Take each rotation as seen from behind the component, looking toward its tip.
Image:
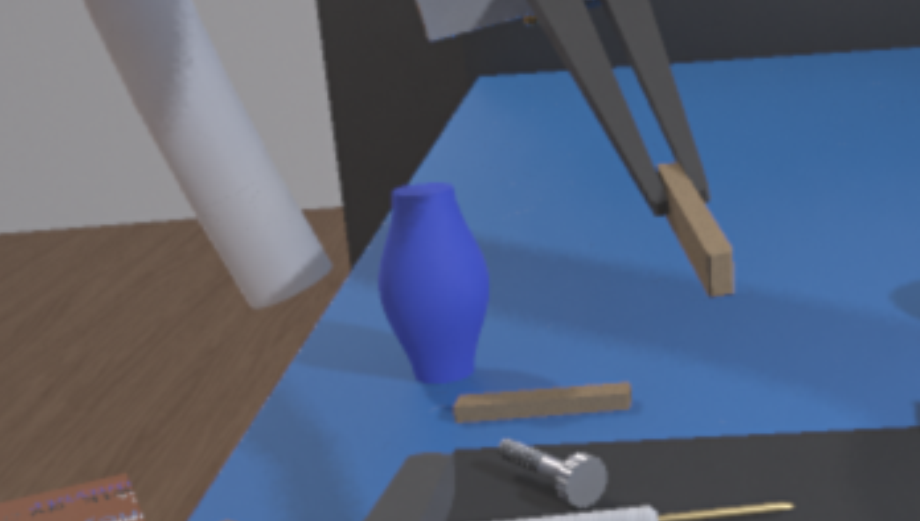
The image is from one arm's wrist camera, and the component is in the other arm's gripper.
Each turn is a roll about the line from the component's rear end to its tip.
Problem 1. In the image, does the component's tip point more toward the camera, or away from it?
Toward
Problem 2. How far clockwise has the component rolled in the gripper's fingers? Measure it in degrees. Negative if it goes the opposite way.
-10
